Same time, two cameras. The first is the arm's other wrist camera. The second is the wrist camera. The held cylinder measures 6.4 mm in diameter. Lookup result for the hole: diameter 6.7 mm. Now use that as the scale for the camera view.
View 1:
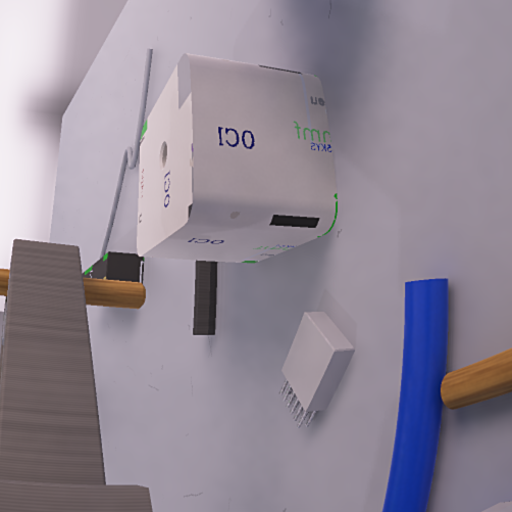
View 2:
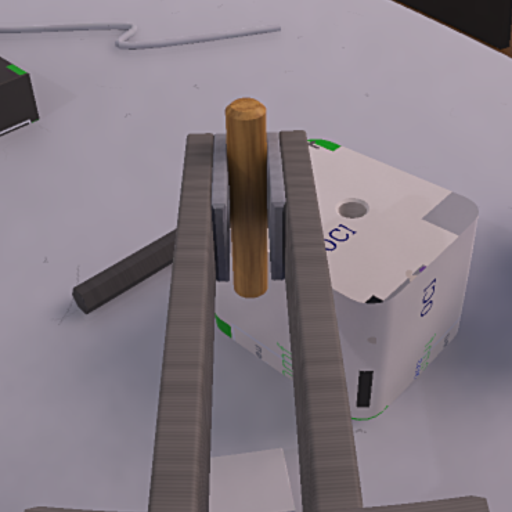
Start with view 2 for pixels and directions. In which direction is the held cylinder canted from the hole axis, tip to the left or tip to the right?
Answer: Left
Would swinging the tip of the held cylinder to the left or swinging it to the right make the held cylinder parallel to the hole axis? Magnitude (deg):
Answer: Right, 2°
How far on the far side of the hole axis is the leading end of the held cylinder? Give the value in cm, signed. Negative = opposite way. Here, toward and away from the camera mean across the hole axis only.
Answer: -3.38
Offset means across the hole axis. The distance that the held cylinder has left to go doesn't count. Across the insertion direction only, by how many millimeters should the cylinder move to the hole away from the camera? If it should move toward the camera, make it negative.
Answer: +33.8 mm
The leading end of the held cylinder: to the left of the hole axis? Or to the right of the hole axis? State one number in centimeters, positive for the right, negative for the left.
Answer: -2.14
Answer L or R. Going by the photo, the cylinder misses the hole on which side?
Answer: L
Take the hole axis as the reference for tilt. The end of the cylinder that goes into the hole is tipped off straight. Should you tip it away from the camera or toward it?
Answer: toward
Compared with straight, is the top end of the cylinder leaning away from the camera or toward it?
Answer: Toward
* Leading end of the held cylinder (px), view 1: (143, 296)
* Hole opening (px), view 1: (163, 155)
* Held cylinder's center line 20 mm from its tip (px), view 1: (61, 288)
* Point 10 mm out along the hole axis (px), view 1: (128, 151)
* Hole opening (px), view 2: (352, 208)
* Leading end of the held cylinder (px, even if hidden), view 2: (250, 289)
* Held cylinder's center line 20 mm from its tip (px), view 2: (248, 206)
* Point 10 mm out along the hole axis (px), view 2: (353, 171)
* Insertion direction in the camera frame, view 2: [0.08, 0.88, 0.48]
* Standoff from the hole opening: 0.60 cm
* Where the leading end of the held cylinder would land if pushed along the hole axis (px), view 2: (252, 312)
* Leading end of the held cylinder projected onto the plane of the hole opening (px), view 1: (166, 297)
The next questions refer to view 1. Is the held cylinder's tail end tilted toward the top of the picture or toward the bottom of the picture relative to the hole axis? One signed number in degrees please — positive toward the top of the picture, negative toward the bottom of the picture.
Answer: 1
